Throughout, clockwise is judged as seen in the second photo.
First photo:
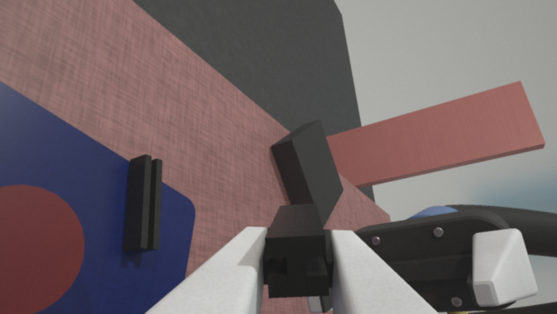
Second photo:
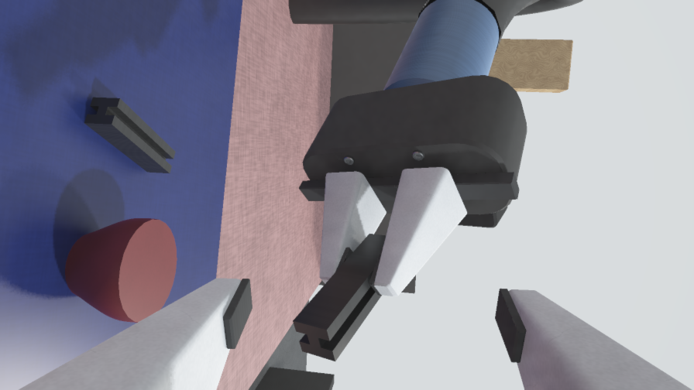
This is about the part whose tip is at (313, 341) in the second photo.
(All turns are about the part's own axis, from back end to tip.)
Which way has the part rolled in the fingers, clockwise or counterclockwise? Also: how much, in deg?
5° clockwise
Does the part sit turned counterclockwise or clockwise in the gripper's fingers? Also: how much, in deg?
5° clockwise
